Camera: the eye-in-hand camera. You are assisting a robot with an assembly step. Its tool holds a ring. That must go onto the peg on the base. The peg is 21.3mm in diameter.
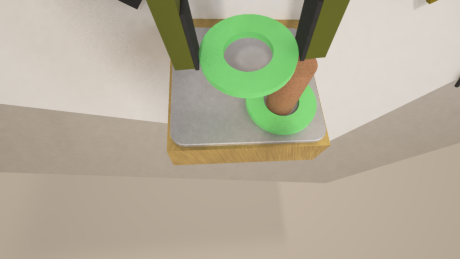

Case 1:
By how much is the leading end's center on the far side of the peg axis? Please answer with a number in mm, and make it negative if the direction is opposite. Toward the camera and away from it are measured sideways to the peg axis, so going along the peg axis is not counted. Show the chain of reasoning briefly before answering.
Leading end at (248, 56), peg at (299, 62)
Gap along the axis ≈ 7.2 mm
Pushed straight on, it lands at (246, 65)
Its miss has a component of 18.8 px to the near side
Scale that way ≈ 1.36 px/mm
Offset = 18.8 / 1.36 = 13.8 mm
Answer: -13.8

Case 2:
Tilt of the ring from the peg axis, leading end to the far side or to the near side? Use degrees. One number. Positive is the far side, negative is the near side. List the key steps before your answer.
If it were straight, the ring would be seen about 41° from end-on
It's seen about 39° from end-on
Its rear end leans 41 - 39 = 2° to the near side, so its leading end points to the far side
Answer: 2

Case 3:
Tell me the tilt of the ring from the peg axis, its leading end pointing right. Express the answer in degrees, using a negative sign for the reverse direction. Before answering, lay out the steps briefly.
Leading end at (248, 56)
10 mm back along its center line: (248, 43)
If it were straight, that would be at (250, 43)
The difference has a component of 2.0 px left
At about 1.94 px/mm, that's 2.0 / 1.94 = 1.0 mm
Its rear end leans asin(1.0 / 10) = 6° that way, so its leading end points right
Answer: 6

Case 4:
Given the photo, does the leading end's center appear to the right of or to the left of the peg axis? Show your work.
Leading end at (248, 56), peg at (299, 62)
Gap along the axis ≈ 7.2 mm
Pushed straight on, it lands at (246, 65)
Its miss has a component of 49.9 px left
Scale that way ≈ 1.72 px/mm
Offset = 49.9 / 1.72 = 29.0 mm
Answer: left

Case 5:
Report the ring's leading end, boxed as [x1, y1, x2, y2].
[200, 20, 296, 98]

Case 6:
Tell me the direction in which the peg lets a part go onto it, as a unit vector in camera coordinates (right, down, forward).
[-0.07, 0.41, 0.91]

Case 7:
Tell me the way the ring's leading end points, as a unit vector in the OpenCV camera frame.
[0.05, 0.39, 0.92]
